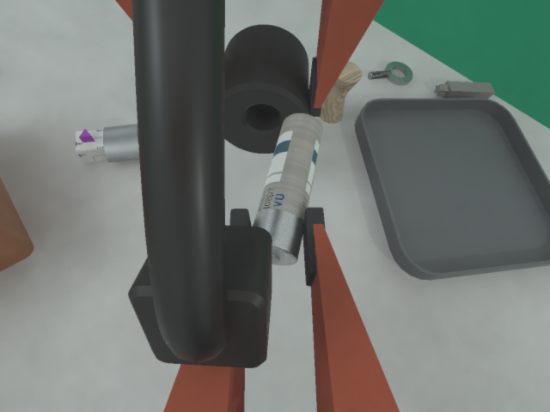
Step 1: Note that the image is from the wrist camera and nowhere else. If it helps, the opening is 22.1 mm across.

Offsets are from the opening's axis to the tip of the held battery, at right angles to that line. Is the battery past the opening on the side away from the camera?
No
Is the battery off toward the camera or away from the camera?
toward the camera
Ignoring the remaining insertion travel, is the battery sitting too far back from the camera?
No.
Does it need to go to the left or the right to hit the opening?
left
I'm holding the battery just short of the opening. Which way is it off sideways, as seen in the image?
Right.
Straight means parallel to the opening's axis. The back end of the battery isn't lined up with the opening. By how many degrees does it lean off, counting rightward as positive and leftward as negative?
-10°
